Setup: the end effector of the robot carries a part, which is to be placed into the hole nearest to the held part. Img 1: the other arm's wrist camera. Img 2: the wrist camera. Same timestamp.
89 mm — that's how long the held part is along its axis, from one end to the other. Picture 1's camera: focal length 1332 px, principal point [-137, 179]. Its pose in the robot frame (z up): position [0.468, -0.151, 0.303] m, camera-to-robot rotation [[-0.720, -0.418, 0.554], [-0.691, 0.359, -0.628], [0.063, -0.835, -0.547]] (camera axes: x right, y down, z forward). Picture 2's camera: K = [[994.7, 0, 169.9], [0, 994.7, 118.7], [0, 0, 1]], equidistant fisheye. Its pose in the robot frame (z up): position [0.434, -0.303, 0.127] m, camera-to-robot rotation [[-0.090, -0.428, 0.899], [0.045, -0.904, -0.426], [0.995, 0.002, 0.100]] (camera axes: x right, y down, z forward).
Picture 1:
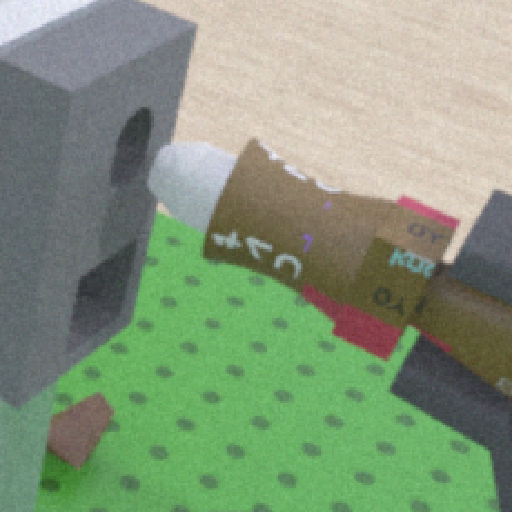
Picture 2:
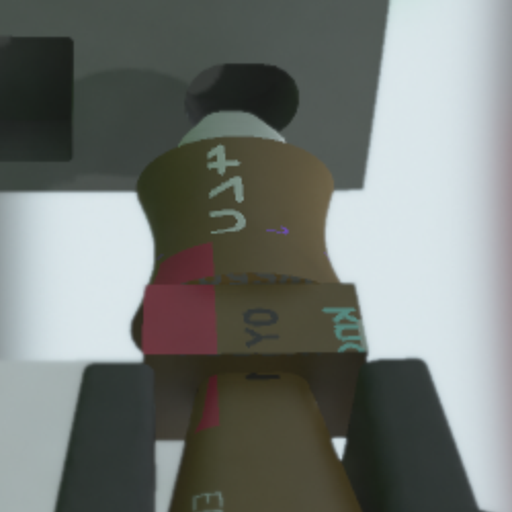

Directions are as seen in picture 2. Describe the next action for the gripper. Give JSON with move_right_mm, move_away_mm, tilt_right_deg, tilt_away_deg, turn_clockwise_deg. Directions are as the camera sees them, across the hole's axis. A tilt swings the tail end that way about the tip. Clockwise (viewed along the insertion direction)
{"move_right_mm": 3.5, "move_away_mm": -1.5, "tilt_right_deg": 7, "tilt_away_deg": -6, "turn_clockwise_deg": 3}

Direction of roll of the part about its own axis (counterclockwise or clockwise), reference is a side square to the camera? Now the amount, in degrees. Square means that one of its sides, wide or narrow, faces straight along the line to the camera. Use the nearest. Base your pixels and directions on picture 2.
6 deg clockwise
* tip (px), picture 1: [157, 165]
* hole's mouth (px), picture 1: [131, 149]
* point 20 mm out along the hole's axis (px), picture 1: [212, 188]
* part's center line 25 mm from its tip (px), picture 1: [265, 217]
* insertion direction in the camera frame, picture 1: [-0.72, -0.42, 0.55]
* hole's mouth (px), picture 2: [242, 101]
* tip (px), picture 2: [230, 130]
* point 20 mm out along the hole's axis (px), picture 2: [262, 155]
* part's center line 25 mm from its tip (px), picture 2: [238, 225]
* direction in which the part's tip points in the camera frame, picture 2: [0.00, -0.55, 0.83]
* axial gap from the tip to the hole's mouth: 5.5 mm
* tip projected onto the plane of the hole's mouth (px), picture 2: [225, 116]
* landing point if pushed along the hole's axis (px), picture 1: [136, 155]

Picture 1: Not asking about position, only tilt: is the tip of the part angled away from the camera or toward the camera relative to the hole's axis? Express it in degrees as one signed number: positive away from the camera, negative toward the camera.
-10
